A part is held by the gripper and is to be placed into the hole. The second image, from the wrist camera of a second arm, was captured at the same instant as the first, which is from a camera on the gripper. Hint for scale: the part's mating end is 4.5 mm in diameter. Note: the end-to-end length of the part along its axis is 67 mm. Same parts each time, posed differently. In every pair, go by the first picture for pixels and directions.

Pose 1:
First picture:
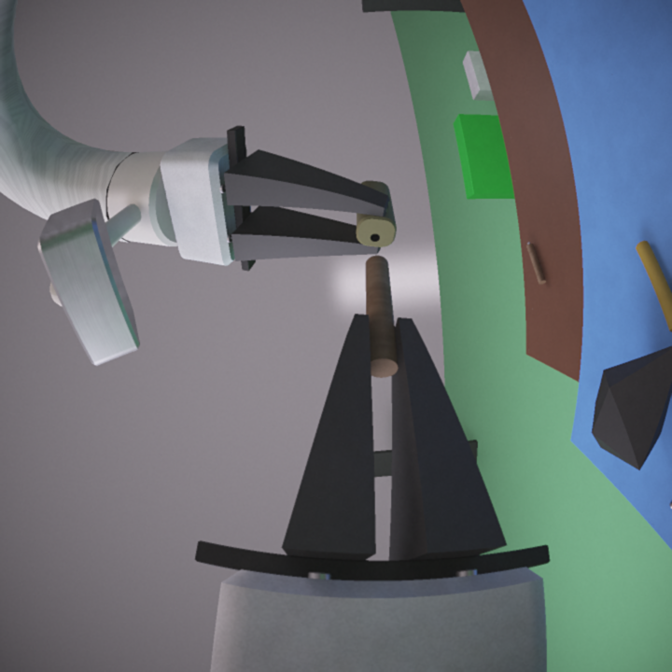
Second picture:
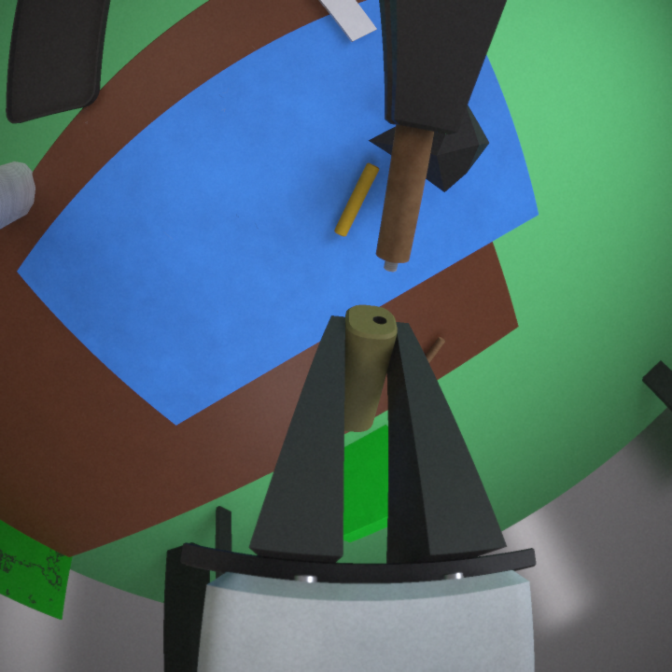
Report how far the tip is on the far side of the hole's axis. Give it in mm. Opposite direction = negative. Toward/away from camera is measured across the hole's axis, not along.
0.0
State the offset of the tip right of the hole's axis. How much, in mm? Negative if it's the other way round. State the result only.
0.0
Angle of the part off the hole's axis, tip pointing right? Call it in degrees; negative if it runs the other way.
0.0

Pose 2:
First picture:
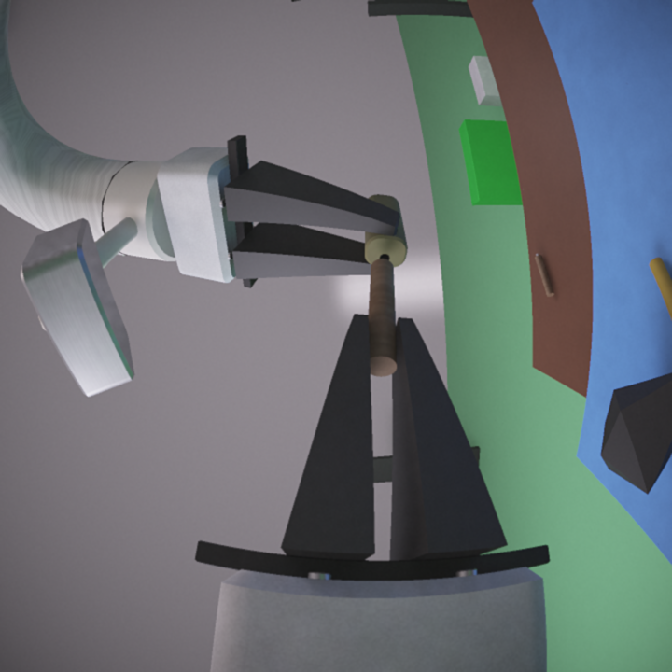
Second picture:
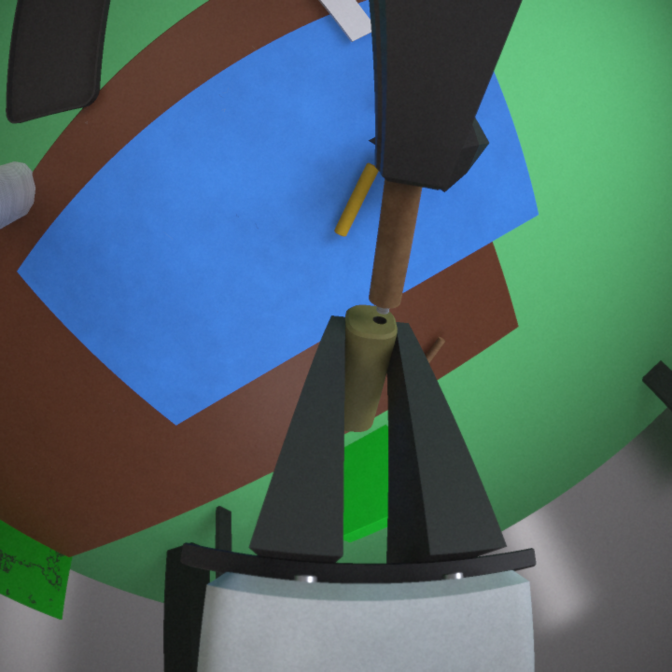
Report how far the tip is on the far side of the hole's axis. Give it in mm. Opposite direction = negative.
-0.3
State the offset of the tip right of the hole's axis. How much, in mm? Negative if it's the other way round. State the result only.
-1.4
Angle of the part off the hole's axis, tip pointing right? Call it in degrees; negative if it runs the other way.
2.0

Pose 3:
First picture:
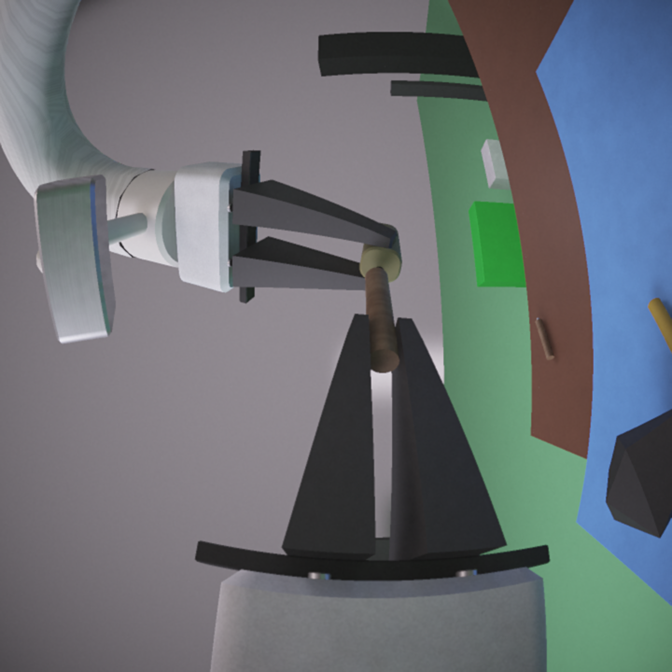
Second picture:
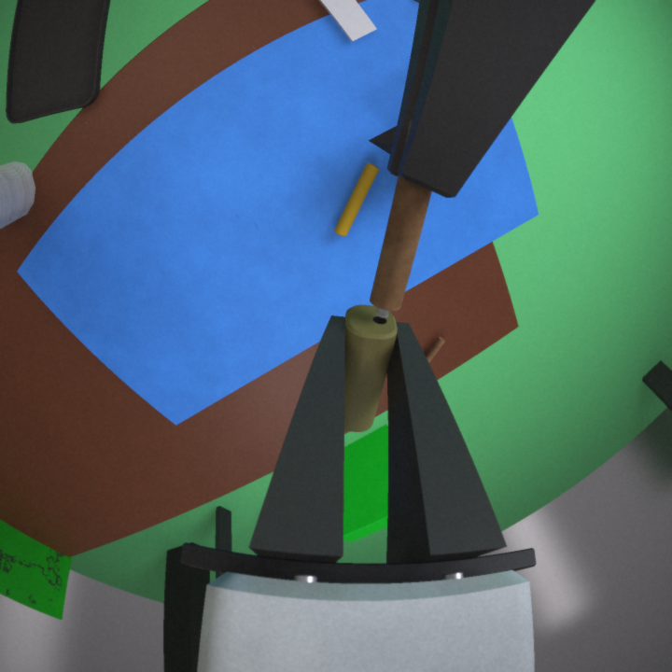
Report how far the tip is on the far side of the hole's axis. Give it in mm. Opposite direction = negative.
-0.1
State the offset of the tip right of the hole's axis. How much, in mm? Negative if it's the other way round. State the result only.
-1.5
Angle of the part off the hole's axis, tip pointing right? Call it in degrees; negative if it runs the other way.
-4.0
